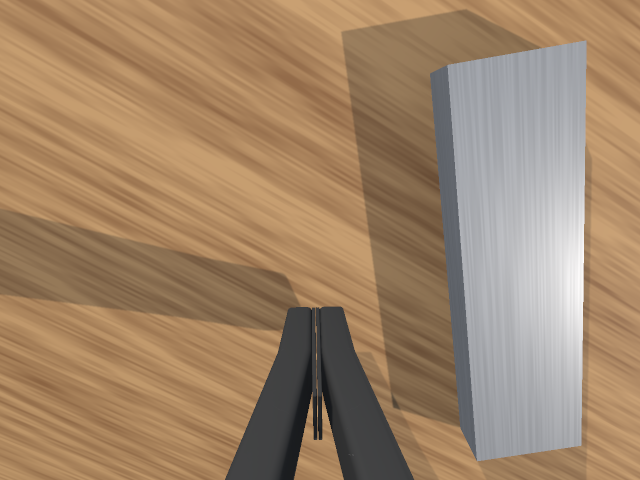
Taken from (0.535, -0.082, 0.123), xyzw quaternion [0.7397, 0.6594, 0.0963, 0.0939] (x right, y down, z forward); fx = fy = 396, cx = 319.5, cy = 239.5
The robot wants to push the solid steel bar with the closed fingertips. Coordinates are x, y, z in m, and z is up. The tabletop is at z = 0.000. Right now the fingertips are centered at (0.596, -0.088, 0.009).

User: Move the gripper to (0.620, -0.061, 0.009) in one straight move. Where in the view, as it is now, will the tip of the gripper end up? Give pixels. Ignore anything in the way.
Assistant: (403, 386)

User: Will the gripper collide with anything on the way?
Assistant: No

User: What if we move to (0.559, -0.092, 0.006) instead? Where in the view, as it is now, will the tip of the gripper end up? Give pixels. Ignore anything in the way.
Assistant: (286, 215)

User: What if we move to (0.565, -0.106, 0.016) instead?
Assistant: (238, 251)
